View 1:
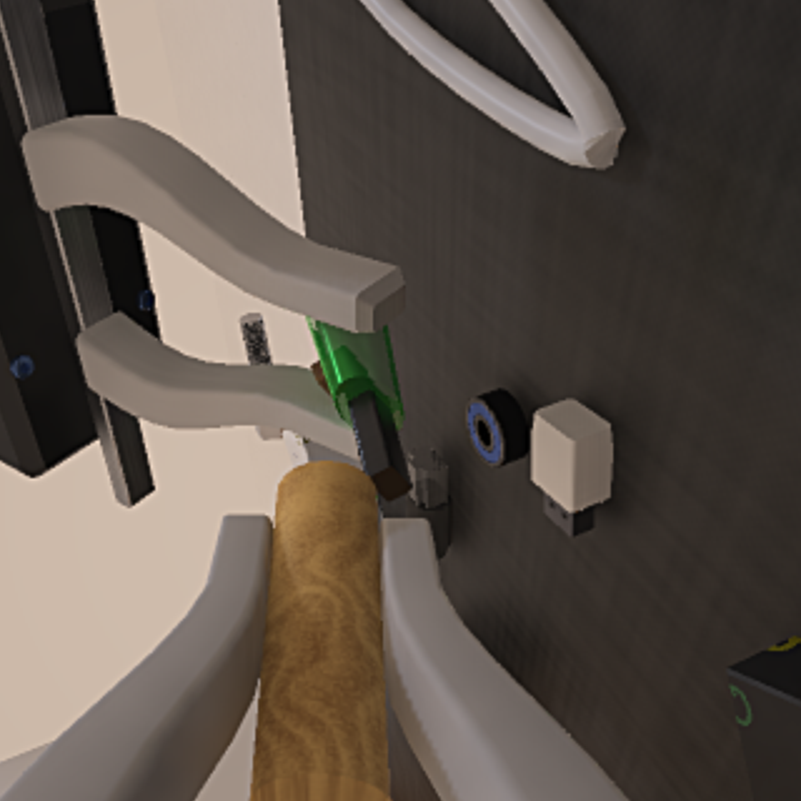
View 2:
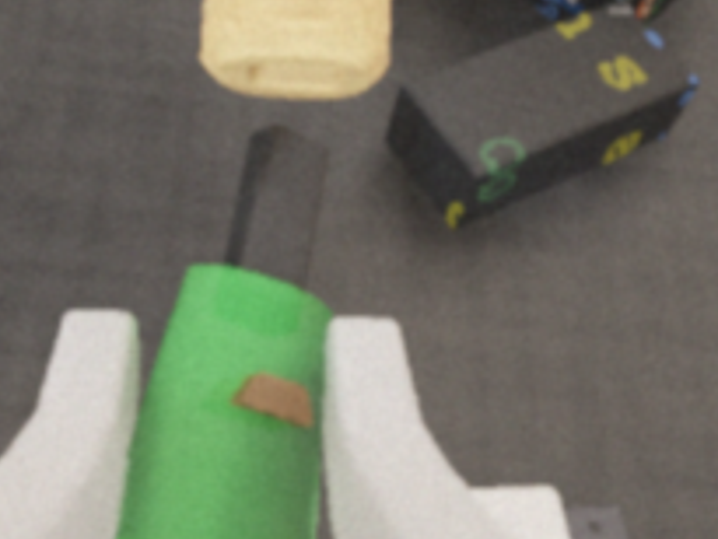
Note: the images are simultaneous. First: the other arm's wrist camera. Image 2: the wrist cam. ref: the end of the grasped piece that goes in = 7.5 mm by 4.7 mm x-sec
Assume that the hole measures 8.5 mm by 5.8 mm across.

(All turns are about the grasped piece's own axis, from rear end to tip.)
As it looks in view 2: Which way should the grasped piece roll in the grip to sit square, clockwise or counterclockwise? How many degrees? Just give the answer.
counterclockwise, 32 deg
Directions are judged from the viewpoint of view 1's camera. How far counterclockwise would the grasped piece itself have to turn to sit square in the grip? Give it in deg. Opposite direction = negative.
-32
